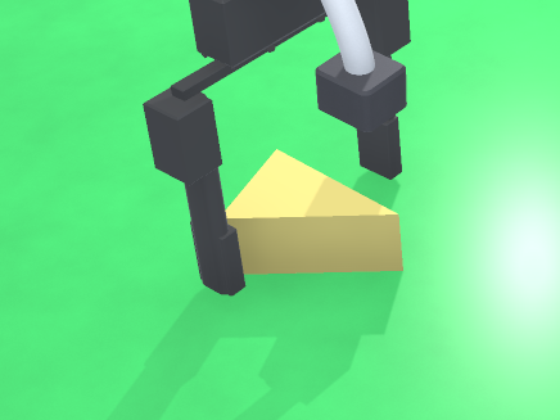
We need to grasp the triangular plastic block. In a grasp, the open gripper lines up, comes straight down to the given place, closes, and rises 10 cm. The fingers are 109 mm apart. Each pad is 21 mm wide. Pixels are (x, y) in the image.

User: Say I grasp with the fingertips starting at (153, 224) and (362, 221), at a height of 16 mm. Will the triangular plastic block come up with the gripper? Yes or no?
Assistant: No
